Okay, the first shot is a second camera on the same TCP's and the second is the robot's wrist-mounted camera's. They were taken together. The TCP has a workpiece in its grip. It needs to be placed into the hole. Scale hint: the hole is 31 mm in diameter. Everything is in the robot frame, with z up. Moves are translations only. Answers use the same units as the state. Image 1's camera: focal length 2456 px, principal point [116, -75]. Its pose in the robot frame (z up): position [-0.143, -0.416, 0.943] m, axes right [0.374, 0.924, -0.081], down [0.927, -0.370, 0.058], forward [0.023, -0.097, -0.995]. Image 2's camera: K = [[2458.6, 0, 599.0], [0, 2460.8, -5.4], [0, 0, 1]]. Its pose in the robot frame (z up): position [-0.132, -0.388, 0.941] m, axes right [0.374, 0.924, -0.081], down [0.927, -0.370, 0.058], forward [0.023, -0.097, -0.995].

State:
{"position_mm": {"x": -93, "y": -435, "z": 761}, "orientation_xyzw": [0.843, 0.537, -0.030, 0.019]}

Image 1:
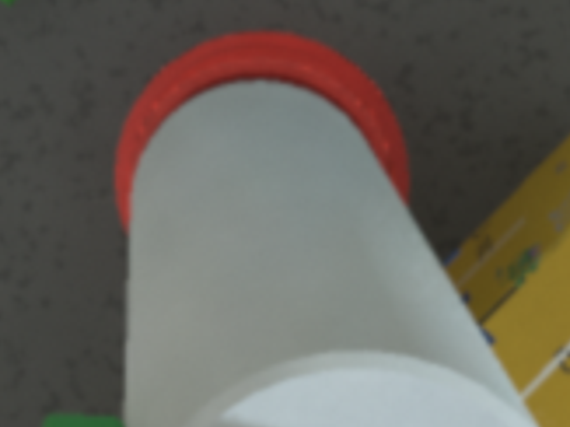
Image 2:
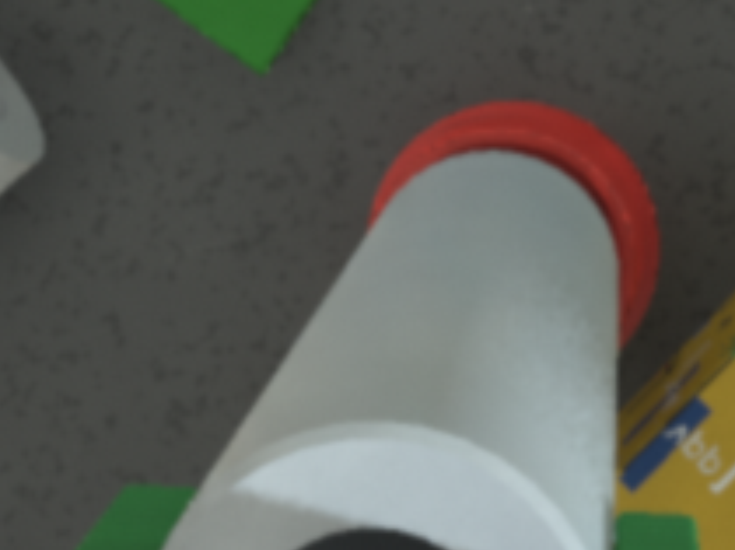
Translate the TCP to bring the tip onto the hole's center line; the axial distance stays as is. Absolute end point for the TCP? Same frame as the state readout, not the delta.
{"x": -93, "y": -435, "z": 761}

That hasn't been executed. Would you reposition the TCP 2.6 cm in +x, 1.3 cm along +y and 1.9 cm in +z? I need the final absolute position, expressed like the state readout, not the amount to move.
{"x": -67, "y": -422, "z": 780}
